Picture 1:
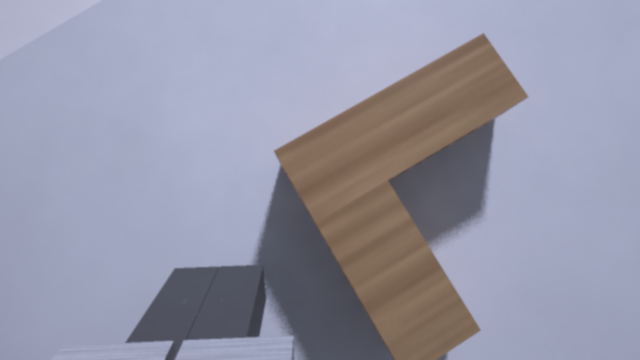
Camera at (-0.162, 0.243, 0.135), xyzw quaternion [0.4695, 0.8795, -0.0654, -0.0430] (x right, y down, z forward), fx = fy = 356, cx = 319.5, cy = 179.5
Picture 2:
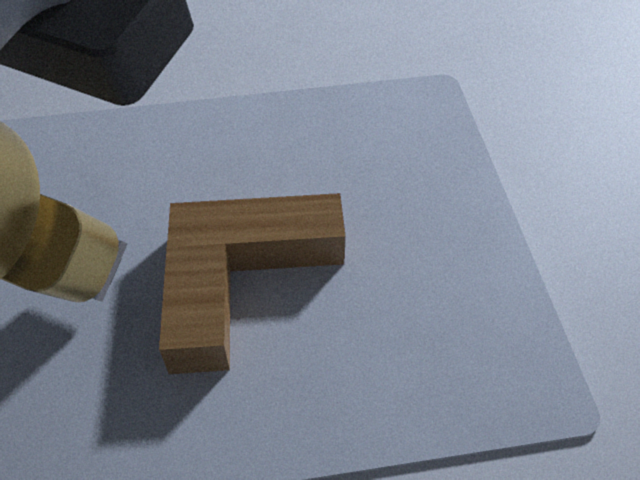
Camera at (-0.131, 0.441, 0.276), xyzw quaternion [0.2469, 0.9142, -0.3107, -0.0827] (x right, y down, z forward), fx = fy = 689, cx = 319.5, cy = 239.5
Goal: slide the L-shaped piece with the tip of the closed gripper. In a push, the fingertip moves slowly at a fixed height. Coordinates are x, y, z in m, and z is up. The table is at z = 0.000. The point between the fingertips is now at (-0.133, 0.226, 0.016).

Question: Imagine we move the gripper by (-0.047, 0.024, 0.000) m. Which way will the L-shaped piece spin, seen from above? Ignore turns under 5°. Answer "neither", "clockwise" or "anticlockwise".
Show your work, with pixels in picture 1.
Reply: The push goes from (222, 281) to (364, 202).
In picture 1, it goes mostly right.
The center of mass is at (393, 185).
The push's line passes through the center of mass.
Pushing right, through the center of mass, slides it with almost no turn.
Answer: neither

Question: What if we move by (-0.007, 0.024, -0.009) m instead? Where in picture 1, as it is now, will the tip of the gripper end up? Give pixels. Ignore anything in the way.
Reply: (298, 300)

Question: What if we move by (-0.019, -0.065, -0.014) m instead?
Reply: (125, 137)

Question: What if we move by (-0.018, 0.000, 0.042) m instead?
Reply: (222, 233)

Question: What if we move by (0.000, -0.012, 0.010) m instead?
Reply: (181, 263)
